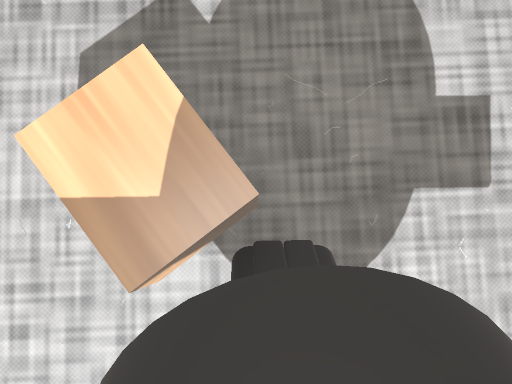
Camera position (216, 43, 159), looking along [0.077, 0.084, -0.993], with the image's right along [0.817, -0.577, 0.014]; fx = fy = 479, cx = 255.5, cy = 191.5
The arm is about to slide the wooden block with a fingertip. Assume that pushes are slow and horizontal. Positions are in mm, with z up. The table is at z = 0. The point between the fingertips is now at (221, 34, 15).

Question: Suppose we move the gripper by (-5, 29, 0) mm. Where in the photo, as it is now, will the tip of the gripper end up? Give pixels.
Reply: (214, 192)

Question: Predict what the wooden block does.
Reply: It slides, and turns counterclockwise by about 5° (seen from above).

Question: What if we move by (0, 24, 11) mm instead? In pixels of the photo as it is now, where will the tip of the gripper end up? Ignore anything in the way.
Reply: (234, 190)

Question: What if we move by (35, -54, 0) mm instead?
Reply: (486, 341)

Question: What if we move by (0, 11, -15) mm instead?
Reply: (259, 232)
